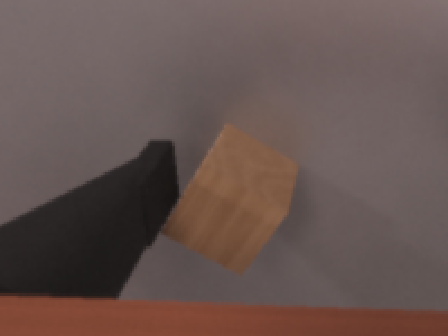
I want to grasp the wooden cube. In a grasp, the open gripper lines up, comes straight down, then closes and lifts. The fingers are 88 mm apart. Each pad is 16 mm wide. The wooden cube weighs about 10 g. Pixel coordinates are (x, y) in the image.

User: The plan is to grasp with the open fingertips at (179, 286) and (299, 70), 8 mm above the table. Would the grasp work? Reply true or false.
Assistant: true
